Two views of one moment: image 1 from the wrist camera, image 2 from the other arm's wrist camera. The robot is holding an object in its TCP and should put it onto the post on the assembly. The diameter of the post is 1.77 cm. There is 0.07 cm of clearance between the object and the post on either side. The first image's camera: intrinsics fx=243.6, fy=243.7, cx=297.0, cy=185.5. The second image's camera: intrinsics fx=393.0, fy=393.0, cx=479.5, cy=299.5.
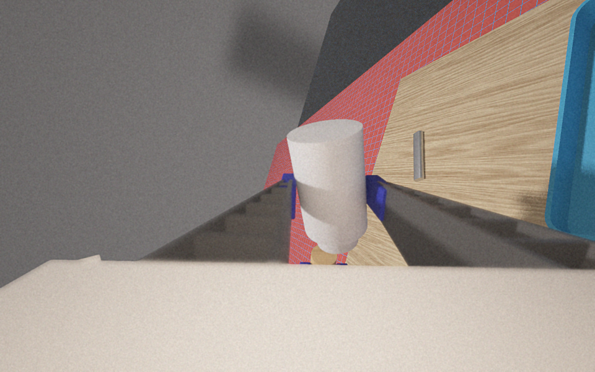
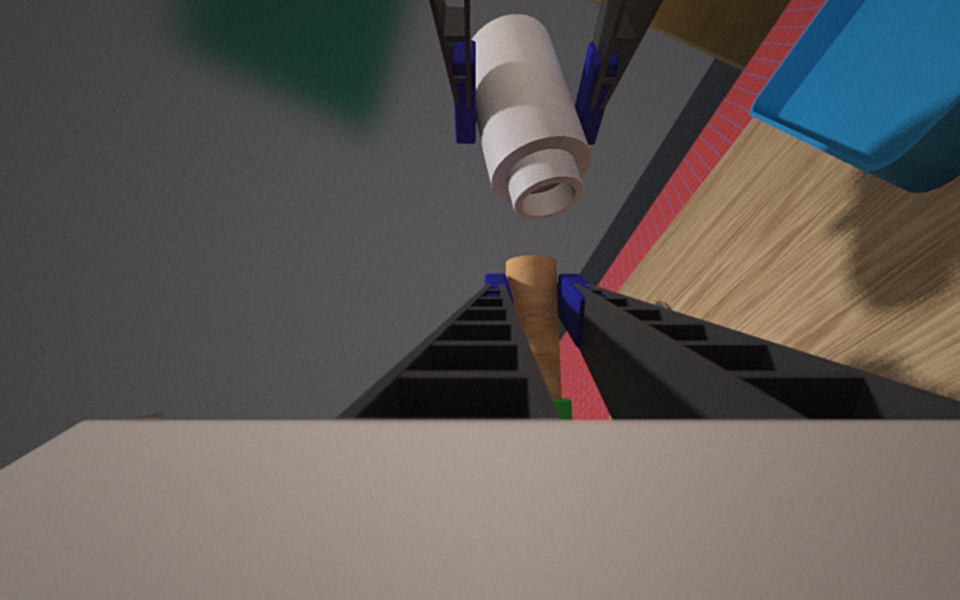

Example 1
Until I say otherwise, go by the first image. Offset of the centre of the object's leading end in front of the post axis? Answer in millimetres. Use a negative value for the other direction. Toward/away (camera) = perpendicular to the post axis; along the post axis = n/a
3.7

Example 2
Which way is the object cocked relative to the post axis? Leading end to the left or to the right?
Right

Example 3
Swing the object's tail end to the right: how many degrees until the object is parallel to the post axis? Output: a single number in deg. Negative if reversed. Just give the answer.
12.3

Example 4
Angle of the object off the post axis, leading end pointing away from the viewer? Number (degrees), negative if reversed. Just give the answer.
-6.5

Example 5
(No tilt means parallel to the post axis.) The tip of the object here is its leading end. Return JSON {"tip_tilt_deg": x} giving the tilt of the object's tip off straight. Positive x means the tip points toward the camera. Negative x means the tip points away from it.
{"tip_tilt_deg": 6.5}
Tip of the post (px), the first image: (324, 254)
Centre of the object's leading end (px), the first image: (337, 239)
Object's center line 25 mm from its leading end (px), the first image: (333, 205)
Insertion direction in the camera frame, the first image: [-0.01, 0.80, 0.60]
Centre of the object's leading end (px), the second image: (548, 200)
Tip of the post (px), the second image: (530, 262)
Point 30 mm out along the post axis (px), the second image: (528, 184)
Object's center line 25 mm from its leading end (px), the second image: (532, 143)
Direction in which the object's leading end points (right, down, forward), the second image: [0.19, 0.92, -0.33]
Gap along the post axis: 21.2 mm
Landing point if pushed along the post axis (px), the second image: (550, 258)
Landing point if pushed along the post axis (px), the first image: (333, 261)
